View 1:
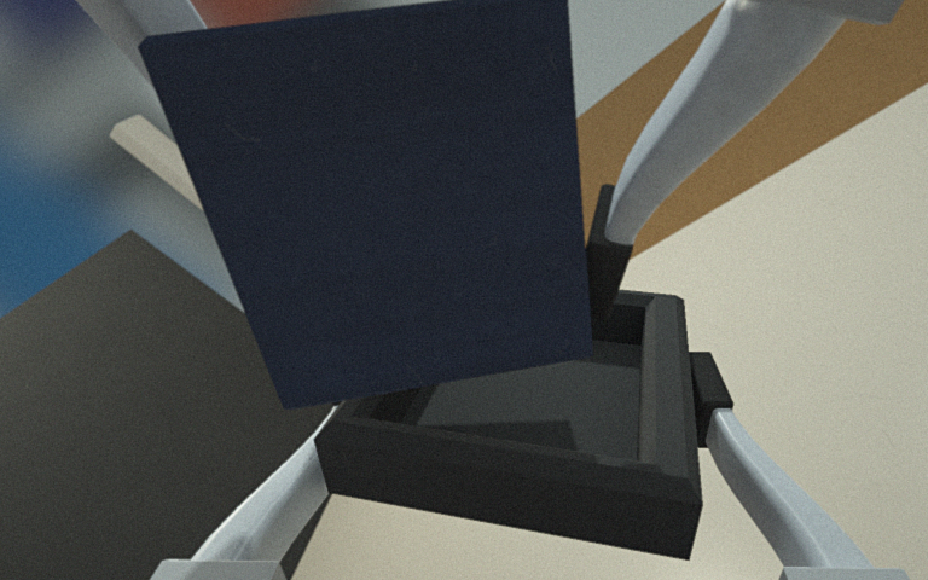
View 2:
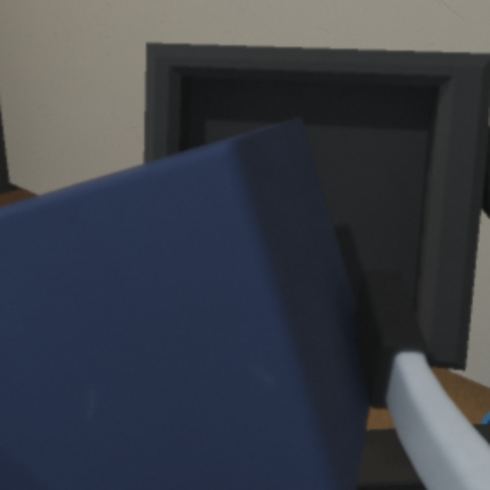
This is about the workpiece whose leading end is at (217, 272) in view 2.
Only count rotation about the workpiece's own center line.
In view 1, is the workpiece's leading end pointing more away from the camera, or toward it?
Away
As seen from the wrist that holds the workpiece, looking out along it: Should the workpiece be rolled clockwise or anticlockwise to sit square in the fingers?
Clockwise
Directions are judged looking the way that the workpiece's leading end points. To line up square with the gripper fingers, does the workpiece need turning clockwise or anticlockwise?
Clockwise
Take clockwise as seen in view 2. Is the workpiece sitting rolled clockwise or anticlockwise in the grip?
Anticlockwise
